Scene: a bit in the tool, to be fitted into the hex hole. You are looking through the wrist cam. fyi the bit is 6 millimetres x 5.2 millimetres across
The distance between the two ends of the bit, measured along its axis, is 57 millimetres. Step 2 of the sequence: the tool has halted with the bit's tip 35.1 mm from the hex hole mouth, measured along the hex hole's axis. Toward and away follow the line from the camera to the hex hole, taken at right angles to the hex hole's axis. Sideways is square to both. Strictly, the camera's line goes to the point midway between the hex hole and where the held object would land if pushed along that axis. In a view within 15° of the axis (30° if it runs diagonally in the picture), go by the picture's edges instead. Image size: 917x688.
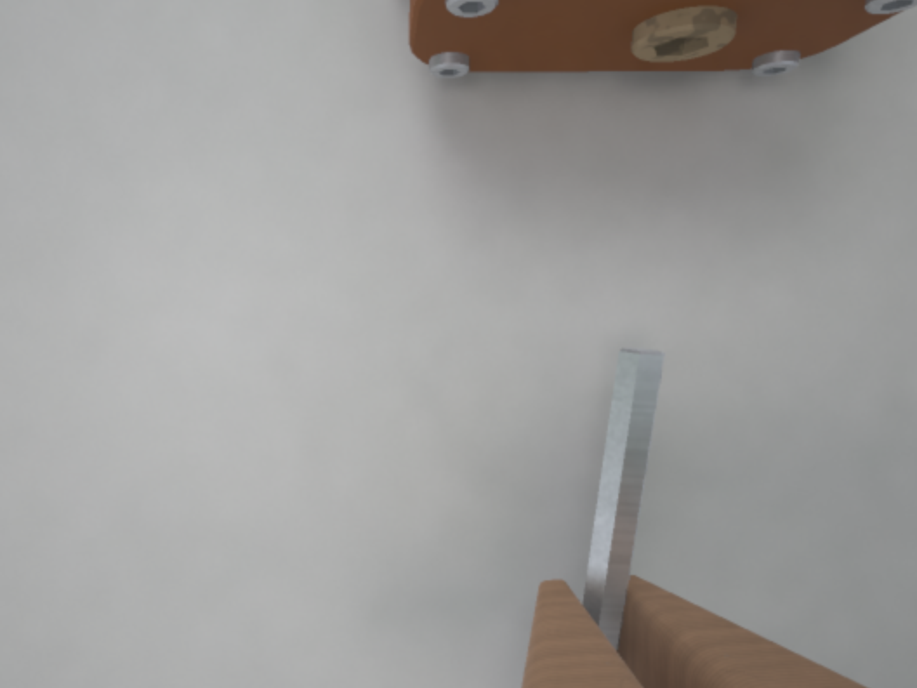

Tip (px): (642, 349)
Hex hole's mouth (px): (681, 46)
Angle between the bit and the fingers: 90°
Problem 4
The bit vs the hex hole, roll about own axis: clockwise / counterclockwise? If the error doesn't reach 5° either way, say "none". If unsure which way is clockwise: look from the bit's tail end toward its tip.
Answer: none
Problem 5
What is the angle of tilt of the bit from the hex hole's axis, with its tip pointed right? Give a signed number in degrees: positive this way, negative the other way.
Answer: 4
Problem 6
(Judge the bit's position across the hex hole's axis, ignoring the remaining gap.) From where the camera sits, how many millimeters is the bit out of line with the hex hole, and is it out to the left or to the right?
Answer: 1.5 mm, to the left
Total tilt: 4°
